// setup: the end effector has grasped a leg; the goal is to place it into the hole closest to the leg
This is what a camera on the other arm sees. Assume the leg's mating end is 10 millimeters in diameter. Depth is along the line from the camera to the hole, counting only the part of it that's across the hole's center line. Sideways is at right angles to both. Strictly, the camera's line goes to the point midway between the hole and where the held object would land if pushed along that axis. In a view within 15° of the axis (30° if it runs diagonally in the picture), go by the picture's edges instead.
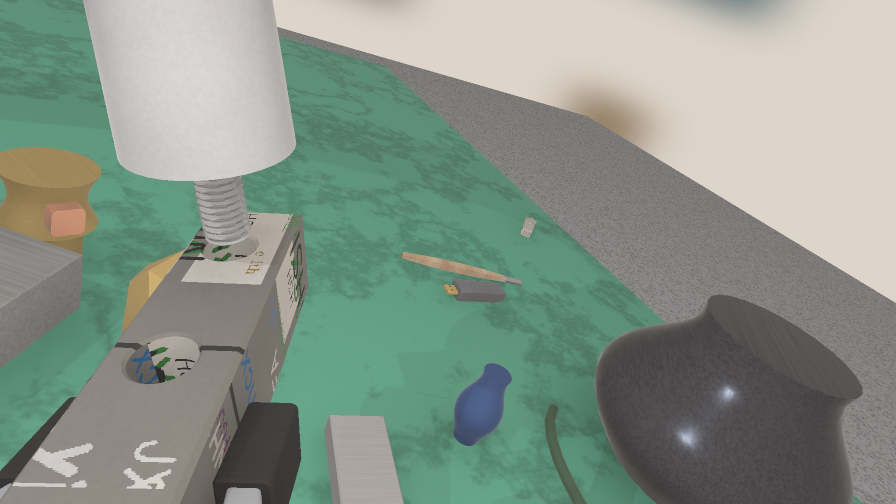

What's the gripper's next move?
It's lined up and straight, so push it straight in.
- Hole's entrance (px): [229, 246]
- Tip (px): [228, 235]
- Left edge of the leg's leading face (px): [205, 238]
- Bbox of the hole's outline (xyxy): [202, 233, 256, 260]
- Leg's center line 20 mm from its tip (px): [212, 151]
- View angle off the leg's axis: 60°
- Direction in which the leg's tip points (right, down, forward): [-0.05, 0.84, 0.53]
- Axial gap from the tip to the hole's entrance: 3.0 mm
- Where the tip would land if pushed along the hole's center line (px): [230, 246]
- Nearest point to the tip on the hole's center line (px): [227, 235]
